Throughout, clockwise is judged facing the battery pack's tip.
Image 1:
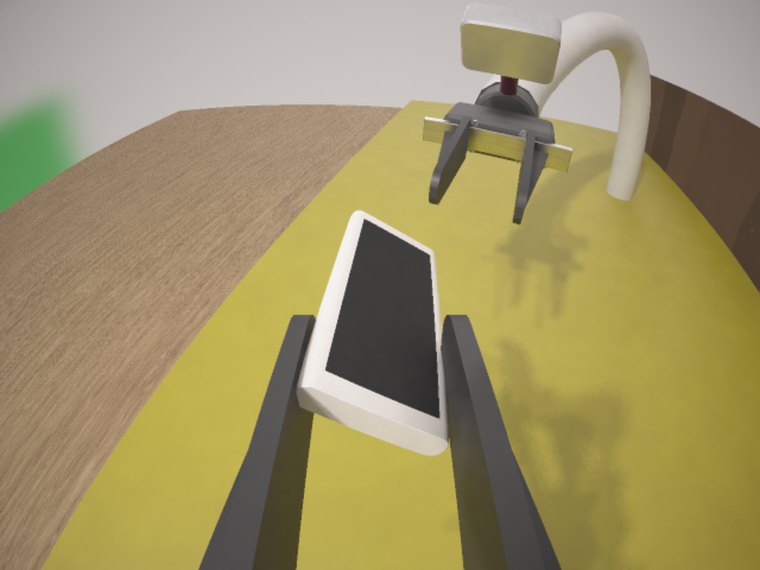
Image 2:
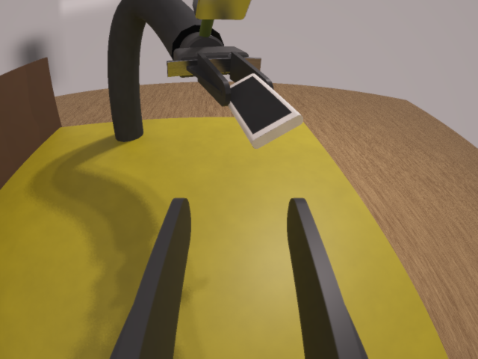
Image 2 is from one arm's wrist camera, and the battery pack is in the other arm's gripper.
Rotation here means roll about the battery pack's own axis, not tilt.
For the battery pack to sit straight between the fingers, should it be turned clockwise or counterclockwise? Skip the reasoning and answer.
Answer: clockwise
